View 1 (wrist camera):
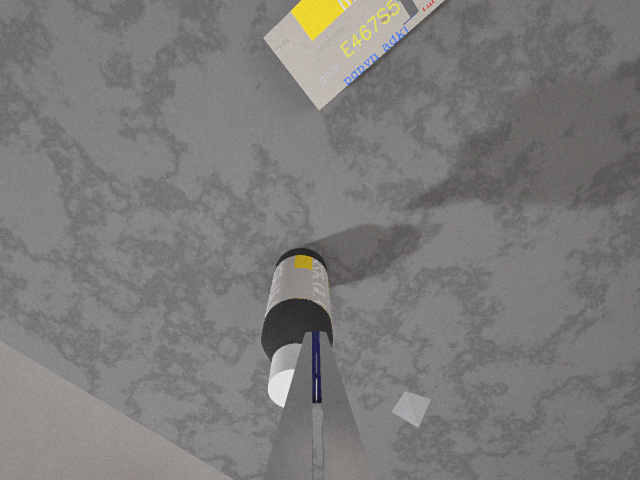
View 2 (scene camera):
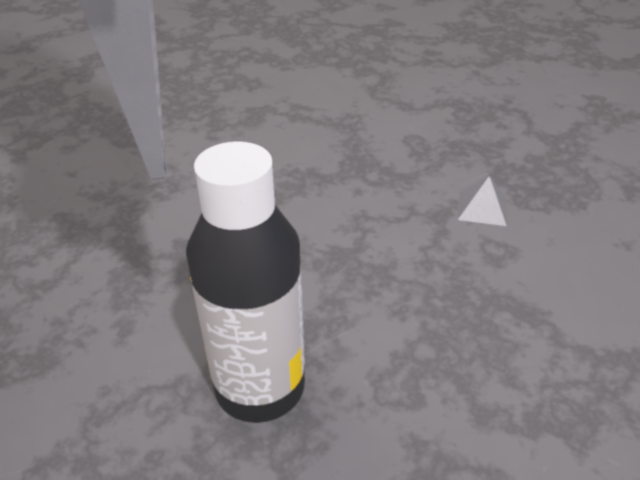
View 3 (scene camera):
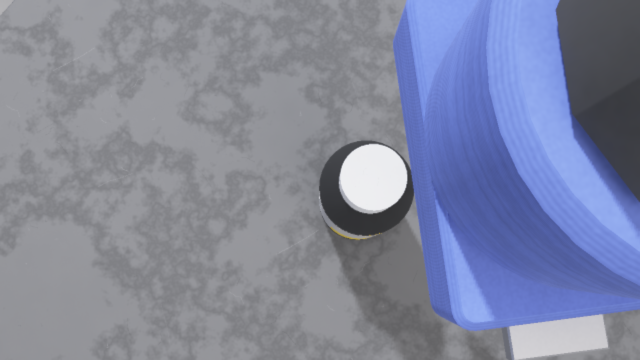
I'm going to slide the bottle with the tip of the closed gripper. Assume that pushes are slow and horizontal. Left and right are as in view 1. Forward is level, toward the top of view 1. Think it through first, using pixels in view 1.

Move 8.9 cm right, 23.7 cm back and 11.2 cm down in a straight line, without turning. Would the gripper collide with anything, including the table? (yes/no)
Path of the gripper's tip: (315, 334) to (396, 444)
Height above the table: 12.5 cm to 1.3 cm
After 1.8 cm, a finger hits the bottle at (313, 376).
Answer: yes
